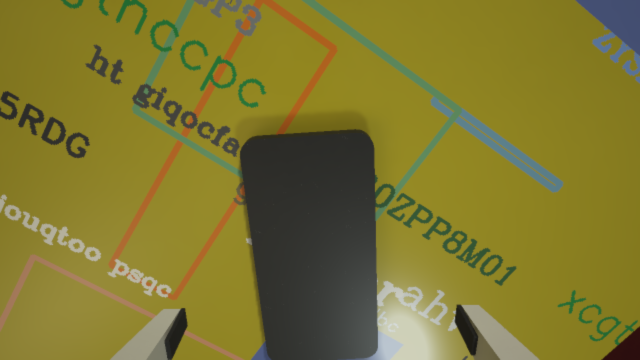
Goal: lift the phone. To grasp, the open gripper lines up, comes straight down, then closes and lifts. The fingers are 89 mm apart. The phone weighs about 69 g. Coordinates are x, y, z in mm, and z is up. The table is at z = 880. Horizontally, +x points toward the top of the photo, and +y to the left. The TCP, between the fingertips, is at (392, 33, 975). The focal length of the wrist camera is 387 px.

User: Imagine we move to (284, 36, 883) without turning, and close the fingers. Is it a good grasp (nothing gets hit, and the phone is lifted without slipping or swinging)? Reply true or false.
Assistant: false
